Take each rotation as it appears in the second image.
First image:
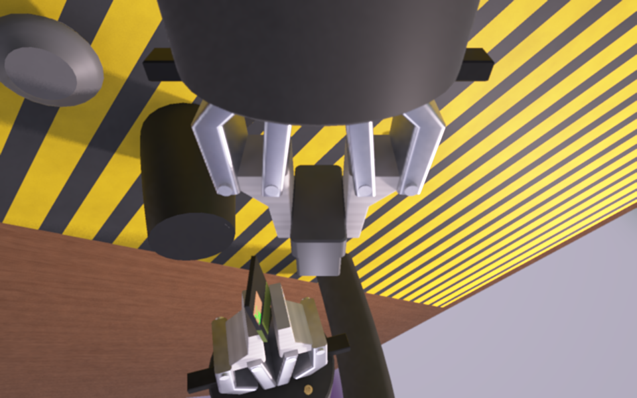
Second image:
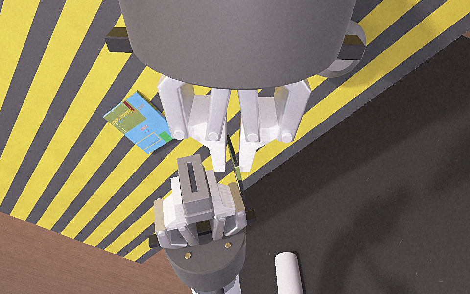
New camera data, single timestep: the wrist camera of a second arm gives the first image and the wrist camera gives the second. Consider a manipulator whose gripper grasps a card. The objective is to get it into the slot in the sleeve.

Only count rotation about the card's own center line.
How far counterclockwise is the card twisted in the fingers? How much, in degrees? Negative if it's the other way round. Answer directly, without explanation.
15
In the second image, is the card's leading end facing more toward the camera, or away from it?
Away
